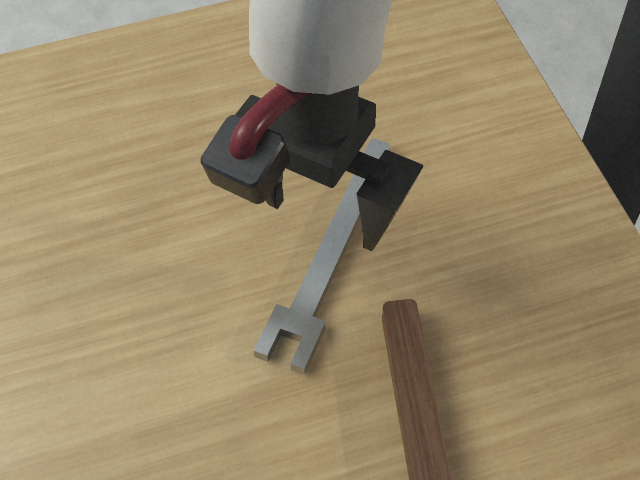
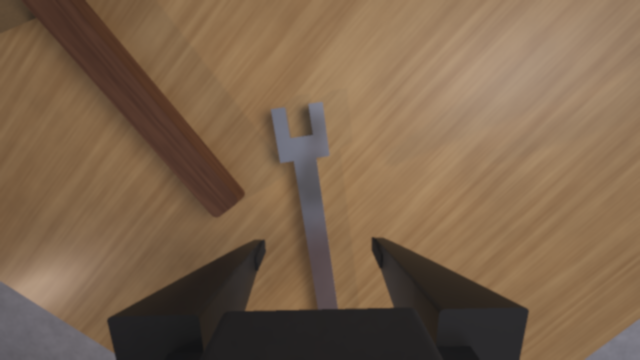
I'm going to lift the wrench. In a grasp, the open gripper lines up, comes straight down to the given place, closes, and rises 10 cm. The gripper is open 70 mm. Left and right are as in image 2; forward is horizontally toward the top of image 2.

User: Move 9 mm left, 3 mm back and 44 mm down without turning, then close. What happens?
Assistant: It's held firmly, and lifts cleanly.
